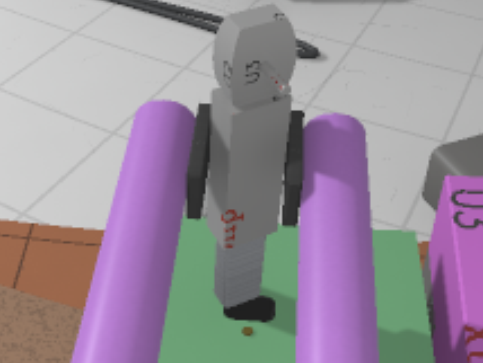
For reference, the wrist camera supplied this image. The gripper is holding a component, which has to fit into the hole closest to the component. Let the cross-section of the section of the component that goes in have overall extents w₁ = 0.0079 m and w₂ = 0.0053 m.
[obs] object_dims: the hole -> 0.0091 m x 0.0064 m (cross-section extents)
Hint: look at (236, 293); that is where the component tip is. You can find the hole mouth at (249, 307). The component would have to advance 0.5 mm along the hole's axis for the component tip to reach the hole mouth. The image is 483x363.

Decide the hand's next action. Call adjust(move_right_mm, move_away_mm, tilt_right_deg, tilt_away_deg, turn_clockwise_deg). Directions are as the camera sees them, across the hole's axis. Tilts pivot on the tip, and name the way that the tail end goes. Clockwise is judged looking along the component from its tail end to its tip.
adjust(2.6, -3.0, 0, 6, 32)
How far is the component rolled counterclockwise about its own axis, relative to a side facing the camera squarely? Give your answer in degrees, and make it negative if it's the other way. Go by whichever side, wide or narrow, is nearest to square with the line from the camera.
31.1
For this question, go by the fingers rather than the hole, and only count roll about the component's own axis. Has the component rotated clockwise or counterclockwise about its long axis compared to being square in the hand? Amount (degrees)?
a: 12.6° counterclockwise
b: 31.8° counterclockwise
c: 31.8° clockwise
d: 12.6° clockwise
b
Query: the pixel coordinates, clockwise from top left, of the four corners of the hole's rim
(226, 293), (274, 297), (273, 321), (223, 317)
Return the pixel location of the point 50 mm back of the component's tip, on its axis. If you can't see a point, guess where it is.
(252, 91)
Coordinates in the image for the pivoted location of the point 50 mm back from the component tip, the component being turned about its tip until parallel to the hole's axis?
(255, 72)
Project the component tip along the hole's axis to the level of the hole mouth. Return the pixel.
(236, 295)
